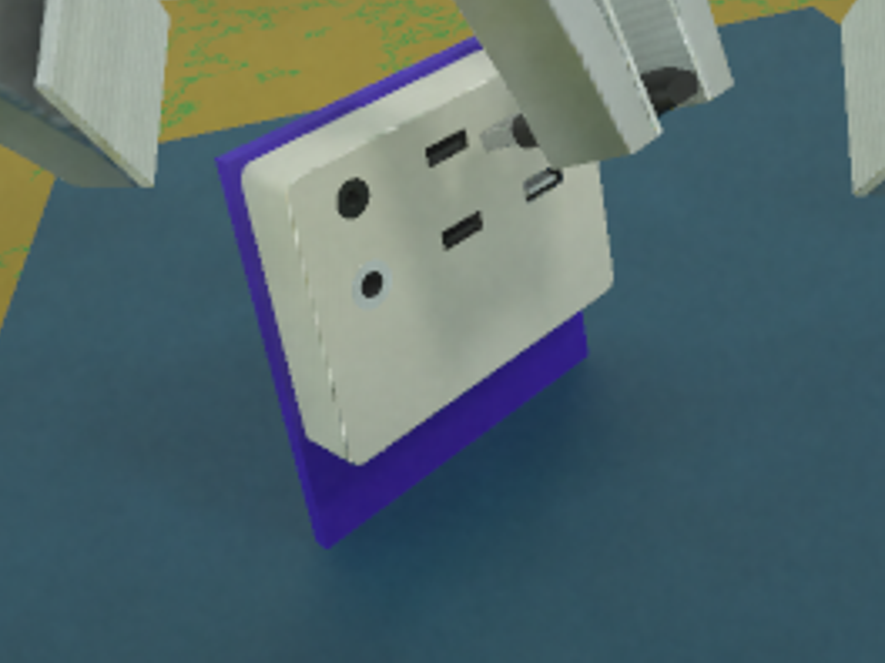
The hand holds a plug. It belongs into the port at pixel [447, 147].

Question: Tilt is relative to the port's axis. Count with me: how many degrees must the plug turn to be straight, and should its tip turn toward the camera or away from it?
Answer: 7 degrees, toward the camera.
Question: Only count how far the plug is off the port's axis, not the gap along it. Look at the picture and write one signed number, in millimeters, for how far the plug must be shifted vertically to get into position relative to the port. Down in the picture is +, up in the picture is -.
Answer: +6 mm
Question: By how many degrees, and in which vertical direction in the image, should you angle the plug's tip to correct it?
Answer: 19° up
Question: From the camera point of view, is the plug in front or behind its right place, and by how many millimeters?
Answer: Behind, 7 mm
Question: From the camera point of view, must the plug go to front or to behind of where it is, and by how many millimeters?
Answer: To front, 7 mm
